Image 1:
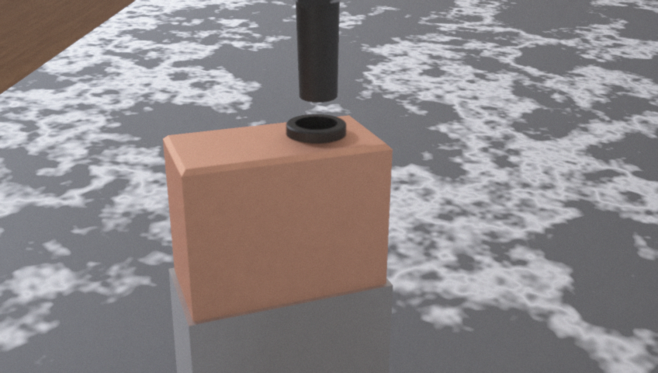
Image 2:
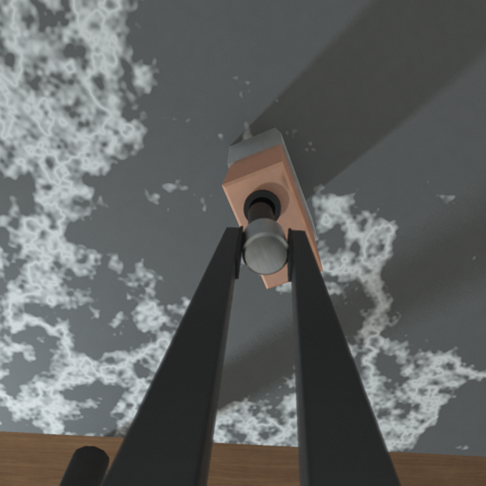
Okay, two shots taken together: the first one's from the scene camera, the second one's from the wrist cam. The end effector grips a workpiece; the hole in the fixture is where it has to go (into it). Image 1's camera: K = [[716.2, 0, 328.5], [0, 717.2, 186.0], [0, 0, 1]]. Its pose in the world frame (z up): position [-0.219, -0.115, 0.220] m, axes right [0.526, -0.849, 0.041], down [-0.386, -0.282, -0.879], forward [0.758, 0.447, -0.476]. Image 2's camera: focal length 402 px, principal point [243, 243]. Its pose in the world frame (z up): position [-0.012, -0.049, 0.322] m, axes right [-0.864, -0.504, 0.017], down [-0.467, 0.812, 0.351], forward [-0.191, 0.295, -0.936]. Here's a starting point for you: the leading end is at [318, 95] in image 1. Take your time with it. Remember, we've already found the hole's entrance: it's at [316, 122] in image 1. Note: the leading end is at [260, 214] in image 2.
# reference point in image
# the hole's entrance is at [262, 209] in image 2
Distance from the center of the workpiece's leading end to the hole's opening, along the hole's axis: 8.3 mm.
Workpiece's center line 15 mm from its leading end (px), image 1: [318, 46]
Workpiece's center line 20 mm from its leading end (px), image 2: [262, 229]
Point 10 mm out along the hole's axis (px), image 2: [261, 216]
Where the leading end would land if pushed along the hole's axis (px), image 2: [260, 208]
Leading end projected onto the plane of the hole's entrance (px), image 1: [318, 122]
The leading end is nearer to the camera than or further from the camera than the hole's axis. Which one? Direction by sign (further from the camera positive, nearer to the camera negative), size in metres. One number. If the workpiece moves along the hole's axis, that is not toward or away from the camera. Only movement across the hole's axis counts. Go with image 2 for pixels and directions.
-0.0006
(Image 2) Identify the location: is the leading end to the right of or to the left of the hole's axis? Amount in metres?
Left, 0.0007 m
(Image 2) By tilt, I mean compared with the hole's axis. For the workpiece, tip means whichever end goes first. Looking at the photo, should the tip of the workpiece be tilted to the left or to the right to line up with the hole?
To the right.
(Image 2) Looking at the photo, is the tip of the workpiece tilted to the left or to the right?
To the left.
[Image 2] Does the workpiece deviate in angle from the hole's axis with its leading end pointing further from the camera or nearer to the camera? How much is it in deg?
Nearer, 0.2°
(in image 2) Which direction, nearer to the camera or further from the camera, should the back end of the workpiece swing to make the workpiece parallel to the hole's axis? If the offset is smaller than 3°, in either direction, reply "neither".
neither
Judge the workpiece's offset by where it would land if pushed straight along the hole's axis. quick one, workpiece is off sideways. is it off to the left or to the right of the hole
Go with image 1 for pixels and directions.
to the right
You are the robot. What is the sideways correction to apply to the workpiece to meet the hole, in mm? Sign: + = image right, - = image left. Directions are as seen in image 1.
-0.6 mm
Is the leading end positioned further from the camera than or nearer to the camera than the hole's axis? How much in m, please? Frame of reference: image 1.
Further, 0.0006 m
